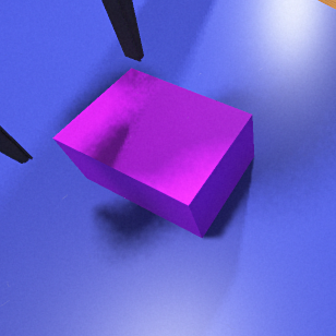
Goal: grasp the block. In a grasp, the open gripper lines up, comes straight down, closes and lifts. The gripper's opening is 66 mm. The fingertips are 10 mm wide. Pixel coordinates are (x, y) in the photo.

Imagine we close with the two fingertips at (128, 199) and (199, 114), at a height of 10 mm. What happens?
It's held firmly, and lifts cleanly.
